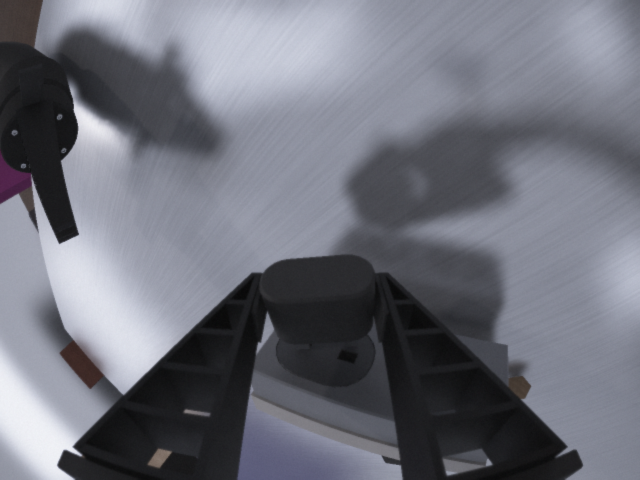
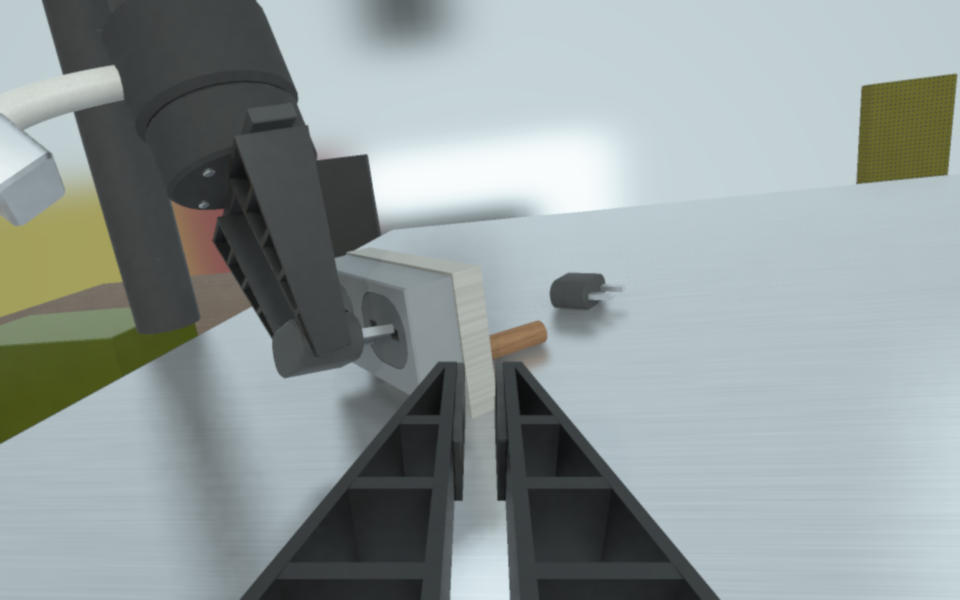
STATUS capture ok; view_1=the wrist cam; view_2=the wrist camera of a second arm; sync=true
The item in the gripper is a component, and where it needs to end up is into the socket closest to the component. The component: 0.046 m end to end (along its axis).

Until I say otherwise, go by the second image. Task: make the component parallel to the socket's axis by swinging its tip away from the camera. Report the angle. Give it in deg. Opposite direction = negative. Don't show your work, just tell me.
-3
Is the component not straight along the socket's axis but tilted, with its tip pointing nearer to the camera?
no
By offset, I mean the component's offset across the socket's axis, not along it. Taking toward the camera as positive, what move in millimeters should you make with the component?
1 mm
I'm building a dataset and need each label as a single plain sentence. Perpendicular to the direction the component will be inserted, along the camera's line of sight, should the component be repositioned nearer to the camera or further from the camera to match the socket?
It should be repositioned nearer to the camera.
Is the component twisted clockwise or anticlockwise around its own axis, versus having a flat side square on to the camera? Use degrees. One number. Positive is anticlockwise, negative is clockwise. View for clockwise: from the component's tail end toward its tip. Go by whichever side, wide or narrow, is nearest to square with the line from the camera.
8
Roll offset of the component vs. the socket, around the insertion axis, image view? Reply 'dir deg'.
ccw 24
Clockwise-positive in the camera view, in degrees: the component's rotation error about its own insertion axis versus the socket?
-24°
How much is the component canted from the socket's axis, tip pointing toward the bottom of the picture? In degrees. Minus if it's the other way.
8
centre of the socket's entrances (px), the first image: (325, 349)
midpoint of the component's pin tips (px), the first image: (327, 344)
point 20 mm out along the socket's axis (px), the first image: (324, 320)
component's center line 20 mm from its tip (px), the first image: (323, 319)
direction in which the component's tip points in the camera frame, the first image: [0.10, 0.77, 0.63]
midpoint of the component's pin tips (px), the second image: (381, 334)
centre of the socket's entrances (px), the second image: (383, 330)
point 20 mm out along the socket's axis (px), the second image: (345, 342)
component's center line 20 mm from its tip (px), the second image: (342, 341)
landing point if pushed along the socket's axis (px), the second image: (384, 333)
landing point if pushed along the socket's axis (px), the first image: (327, 346)
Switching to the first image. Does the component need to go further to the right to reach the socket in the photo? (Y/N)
N
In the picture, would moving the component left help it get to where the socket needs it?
Yes
